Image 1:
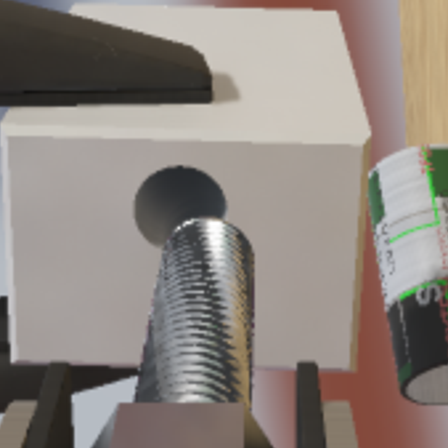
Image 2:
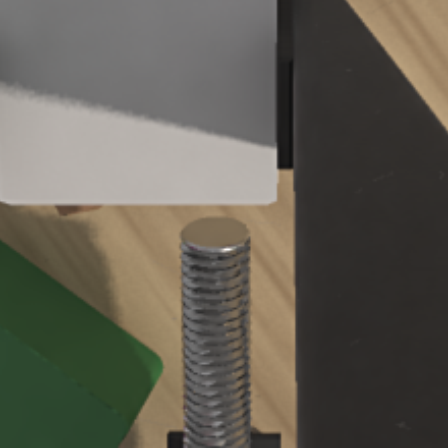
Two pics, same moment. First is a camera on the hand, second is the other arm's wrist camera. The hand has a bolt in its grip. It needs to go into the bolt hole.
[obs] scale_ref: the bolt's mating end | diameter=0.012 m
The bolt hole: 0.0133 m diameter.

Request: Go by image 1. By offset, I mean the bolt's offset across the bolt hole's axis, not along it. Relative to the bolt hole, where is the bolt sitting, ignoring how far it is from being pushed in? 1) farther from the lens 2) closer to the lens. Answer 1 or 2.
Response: 2
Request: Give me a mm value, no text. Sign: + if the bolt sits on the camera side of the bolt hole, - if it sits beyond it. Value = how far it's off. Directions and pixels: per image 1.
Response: 1.4
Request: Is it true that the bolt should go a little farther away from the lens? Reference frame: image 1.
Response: Yes
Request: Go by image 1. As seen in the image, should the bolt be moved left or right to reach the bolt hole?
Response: Left
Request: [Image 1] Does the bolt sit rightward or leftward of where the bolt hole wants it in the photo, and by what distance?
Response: Rightward, 4.4 mm
